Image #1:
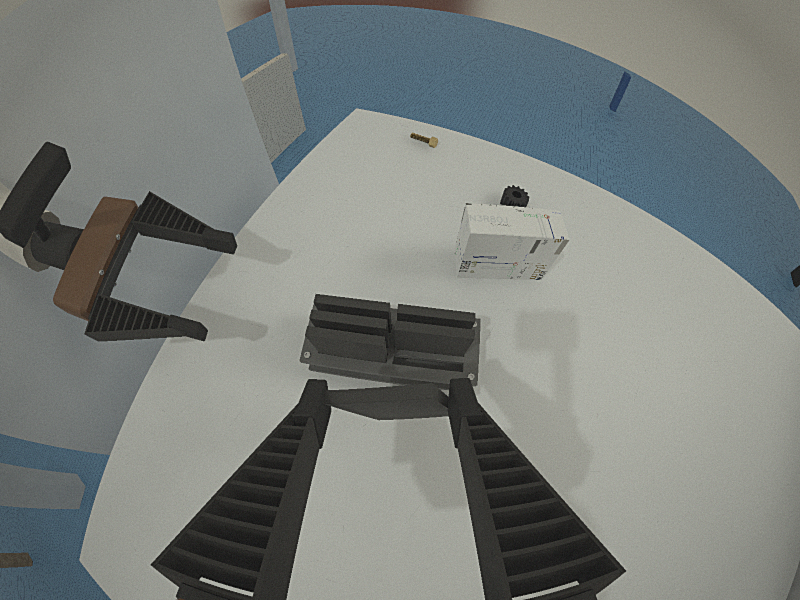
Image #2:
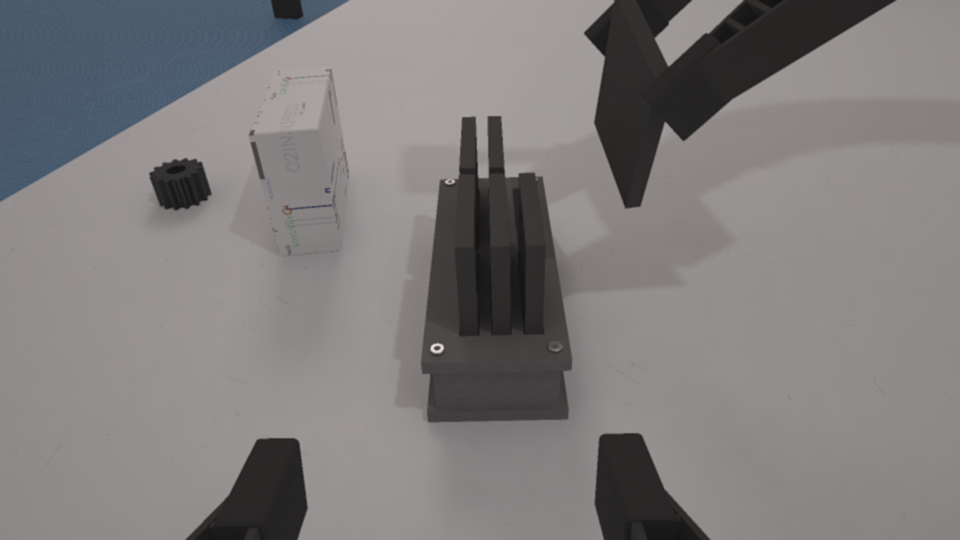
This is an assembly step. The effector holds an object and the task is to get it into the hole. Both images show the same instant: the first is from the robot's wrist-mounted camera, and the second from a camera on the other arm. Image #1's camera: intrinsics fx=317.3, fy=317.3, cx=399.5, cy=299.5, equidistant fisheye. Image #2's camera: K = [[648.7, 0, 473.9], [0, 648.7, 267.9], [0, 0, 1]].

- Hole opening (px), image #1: [428, 363]
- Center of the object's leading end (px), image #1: [417, 413]
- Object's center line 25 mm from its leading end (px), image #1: [403, 407]
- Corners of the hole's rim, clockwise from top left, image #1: [393, 354], [463, 362], [462, 372], [392, 363]
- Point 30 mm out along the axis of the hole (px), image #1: [432, 351]
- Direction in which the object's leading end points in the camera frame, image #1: [0.34, 0.44, 0.83]
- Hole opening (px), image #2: [522, 215]
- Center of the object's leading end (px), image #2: [615, 163]
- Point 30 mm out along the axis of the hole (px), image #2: [522, 156]
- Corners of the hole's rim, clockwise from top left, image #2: [512, 188], [526, 187], [533, 246], [517, 247]
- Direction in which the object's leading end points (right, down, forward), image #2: [0.03, 0.56, 0.83]
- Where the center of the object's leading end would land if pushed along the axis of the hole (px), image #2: [610, 218]
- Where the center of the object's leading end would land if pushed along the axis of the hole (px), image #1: [415, 417]

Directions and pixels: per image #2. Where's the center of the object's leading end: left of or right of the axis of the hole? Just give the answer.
Right

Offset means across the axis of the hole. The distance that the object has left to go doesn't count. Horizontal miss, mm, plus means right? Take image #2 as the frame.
39.9 mm

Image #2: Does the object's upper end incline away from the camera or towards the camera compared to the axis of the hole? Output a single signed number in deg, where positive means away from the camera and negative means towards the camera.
-19.5

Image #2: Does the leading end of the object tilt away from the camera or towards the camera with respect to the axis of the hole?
Away

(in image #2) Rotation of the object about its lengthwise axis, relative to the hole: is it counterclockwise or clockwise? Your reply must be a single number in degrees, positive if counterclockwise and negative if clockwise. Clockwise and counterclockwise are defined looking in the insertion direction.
+8.4

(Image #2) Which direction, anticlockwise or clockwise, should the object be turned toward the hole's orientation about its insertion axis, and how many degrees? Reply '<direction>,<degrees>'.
clockwise,8.4
